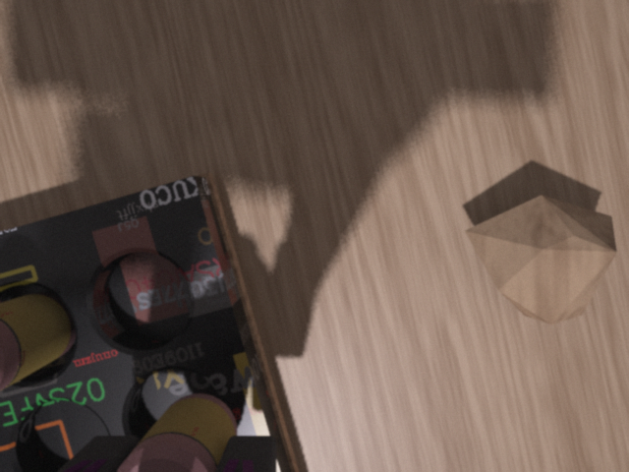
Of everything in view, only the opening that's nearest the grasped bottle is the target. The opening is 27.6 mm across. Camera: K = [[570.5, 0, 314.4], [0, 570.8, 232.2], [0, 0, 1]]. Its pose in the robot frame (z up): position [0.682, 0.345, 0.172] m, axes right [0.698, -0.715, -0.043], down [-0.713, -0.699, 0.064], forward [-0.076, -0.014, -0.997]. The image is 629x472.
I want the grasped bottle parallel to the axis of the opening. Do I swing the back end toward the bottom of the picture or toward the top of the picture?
down
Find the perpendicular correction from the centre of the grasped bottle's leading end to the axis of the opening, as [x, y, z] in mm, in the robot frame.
[-5.6, 6.2, 0.0]
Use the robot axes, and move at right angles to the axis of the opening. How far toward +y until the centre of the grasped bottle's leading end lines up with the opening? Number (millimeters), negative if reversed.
+6.2
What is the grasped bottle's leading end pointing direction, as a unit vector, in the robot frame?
[-0.08, -0.01, -1.00]
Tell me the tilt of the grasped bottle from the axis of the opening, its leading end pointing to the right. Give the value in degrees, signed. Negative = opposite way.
-3
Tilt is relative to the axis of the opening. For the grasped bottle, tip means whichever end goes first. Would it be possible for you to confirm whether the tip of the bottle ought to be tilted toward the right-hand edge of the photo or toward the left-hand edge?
It ought to be tilted toward the right-hand edge.
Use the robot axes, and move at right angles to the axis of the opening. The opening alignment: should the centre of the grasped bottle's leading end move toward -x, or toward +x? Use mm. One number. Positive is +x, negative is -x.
-5.6
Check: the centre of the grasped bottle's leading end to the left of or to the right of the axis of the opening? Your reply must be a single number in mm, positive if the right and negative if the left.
+8.3
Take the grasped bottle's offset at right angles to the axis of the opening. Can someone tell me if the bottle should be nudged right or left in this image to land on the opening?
It should be nudged left.
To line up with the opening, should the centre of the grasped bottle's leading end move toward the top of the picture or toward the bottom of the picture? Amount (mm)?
up, 0.3 mm
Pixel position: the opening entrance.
(175, 419)
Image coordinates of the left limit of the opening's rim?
(126, 418)
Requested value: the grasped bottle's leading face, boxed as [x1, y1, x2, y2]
[169, 399, 230, 460]
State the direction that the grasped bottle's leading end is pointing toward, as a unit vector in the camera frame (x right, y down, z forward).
[-0.01, 0.00, 1.00]
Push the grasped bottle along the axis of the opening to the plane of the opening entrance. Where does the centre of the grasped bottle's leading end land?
(205, 421)
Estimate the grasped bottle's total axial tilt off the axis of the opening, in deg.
5°
